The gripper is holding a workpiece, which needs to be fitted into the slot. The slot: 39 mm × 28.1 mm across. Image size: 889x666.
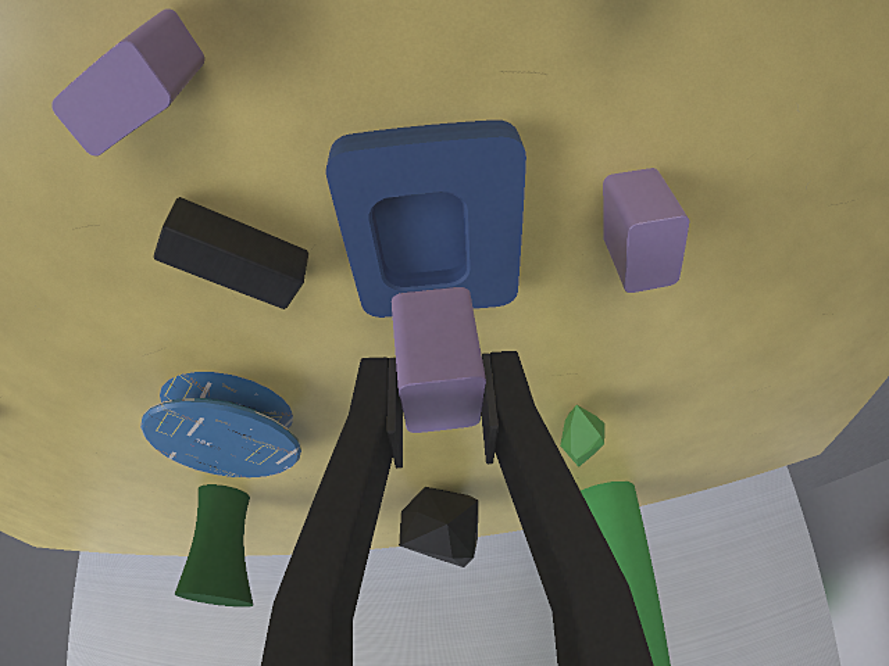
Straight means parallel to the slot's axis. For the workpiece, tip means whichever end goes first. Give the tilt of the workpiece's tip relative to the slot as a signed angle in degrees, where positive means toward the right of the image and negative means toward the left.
-3°

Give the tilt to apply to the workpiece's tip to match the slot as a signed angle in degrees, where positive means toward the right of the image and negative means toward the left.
+3°

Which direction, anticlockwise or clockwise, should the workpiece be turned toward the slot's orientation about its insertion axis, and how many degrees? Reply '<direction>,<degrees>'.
anticlockwise,3

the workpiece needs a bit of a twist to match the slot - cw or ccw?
ccw

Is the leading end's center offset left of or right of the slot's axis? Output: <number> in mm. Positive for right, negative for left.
1

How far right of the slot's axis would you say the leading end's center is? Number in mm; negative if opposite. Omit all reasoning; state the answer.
1

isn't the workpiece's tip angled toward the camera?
yes

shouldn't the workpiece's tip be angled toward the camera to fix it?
no

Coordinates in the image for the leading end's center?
(432, 323)

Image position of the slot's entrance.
(422, 245)

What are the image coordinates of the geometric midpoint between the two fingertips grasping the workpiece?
(440, 377)

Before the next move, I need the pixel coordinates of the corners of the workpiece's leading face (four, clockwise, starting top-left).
(390, 293), (470, 285), (466, 347), (400, 354)

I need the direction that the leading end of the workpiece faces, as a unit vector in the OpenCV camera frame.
[-0.12, -0.85, 0.51]

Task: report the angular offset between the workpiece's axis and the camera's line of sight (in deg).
57 deg

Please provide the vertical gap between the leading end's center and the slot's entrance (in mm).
32 mm

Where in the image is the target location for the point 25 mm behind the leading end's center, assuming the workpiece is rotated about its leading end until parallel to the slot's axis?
(437, 401)

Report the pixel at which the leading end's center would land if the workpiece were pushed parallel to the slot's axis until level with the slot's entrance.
(426, 245)
